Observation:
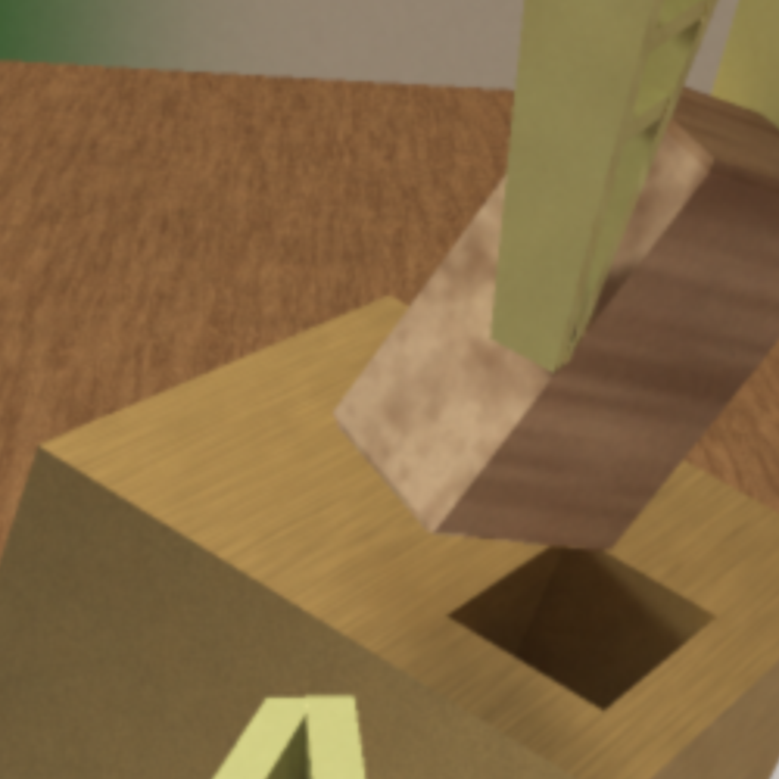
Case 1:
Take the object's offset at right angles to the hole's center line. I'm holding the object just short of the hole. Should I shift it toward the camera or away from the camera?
I should shift it away from the camera.
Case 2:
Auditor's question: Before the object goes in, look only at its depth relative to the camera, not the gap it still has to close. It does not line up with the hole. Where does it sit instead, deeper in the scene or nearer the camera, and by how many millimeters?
Nearer the camera, 13.7 mm
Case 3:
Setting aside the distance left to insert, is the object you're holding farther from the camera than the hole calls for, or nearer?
Nearer
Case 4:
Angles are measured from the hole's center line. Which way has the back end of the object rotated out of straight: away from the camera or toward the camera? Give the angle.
Away from the camera, 5°
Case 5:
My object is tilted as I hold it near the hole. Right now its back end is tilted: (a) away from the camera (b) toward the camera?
a
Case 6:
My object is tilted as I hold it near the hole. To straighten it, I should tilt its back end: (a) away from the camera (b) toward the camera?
b
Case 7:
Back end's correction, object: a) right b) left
b
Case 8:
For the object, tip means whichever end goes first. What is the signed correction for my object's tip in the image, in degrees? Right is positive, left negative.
13°
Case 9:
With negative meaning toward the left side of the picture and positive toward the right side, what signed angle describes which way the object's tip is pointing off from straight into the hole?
-13°
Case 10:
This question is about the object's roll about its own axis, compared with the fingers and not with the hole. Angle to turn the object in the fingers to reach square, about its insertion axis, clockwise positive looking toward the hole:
-22°
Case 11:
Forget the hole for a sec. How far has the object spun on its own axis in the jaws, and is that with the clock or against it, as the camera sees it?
22 degrees with the clock
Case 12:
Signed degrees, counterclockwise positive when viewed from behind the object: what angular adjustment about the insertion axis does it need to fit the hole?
+19
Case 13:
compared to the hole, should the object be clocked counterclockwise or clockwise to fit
counterclockwise
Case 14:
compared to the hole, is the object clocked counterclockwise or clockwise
clockwise
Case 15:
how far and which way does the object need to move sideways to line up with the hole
15.8 mm right
